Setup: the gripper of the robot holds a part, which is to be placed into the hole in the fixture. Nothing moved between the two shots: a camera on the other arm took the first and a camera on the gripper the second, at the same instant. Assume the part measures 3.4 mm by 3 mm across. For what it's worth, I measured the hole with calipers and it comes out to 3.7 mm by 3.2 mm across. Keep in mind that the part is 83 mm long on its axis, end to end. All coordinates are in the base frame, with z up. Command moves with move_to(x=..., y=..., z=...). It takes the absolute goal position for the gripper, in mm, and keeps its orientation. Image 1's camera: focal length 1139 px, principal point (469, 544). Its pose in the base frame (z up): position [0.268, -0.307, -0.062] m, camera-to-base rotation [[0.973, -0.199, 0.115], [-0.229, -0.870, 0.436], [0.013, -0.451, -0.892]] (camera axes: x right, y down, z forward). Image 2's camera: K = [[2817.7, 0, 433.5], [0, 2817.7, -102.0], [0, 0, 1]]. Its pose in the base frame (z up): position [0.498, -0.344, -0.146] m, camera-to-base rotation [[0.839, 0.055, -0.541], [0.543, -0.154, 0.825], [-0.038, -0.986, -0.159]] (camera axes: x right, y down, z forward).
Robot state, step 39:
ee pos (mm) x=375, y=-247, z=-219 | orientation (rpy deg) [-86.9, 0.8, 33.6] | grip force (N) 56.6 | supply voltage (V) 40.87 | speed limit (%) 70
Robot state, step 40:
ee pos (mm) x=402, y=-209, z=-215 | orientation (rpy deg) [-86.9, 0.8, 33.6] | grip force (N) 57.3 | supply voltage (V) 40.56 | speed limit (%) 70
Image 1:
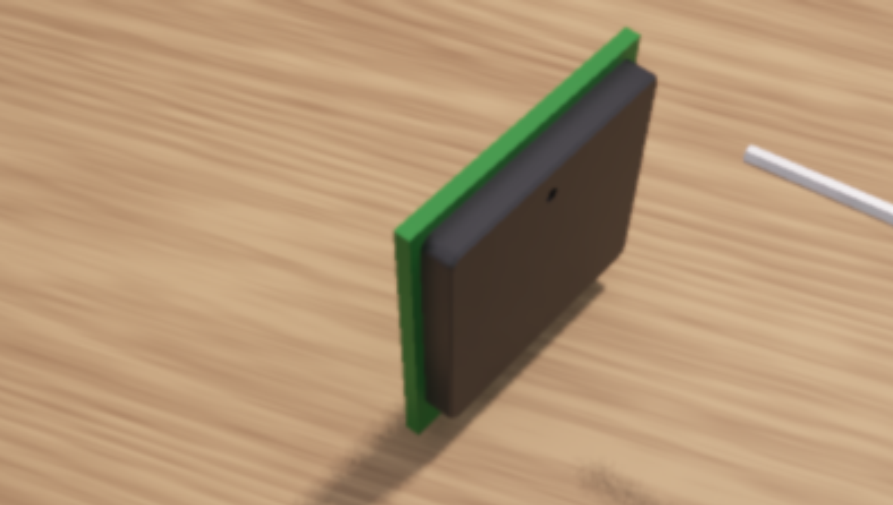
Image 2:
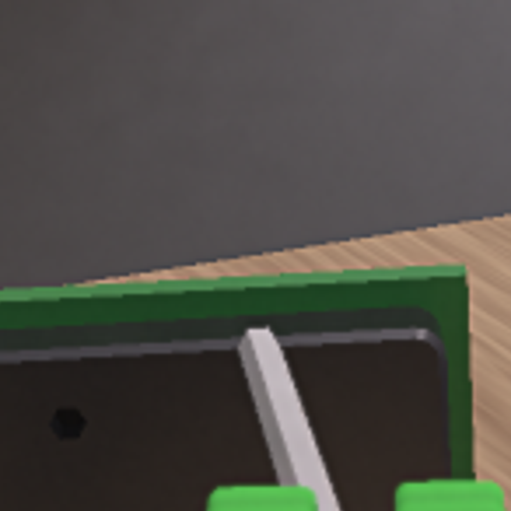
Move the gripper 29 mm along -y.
move_to(x=402, y=-238, z=-215)

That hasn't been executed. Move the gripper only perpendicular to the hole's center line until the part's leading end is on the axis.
move_to(x=387, y=-220, z=-232)

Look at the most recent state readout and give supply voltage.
40.56 V
